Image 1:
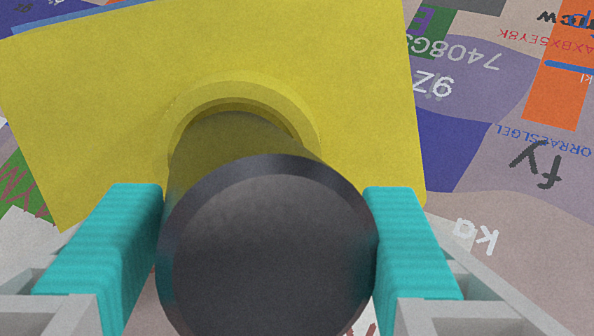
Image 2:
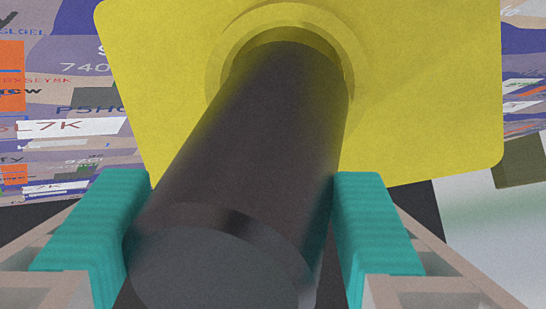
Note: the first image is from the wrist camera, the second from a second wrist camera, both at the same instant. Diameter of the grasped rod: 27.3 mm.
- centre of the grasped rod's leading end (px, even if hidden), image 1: (233, 171)
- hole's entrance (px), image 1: (237, 164)
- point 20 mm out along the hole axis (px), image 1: (225, 205)
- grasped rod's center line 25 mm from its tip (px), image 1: (246, 201)
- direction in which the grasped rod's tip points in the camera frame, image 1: [-0.20, -0.20, 0.96]
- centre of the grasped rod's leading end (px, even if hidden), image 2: (288, 95)
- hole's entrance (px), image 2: (287, 89)
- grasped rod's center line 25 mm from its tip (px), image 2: (264, 158)
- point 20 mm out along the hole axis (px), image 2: (289, 115)
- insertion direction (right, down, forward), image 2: [0.00, -0.39, 0.92]
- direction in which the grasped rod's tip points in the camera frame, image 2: [0.21, -0.56, 0.80]
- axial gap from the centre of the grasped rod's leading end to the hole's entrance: 4.5 mm
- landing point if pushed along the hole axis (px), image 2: (288, 90)
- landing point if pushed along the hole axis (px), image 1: (235, 163)
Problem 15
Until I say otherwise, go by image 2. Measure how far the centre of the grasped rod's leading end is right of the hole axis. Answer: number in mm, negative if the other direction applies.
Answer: 0.2
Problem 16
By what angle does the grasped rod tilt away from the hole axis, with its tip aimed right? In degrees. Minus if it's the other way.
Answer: 13
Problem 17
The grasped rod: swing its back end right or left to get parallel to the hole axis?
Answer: right
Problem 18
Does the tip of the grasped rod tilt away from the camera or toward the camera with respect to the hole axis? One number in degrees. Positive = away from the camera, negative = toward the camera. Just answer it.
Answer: -11
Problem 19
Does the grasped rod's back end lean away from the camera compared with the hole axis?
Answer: yes
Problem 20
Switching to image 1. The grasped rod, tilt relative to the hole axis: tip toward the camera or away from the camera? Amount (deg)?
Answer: away, 15°
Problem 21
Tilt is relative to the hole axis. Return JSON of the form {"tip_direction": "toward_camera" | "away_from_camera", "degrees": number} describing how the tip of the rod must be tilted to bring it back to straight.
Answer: {"tip_direction": "toward_camera", "degrees": 15}
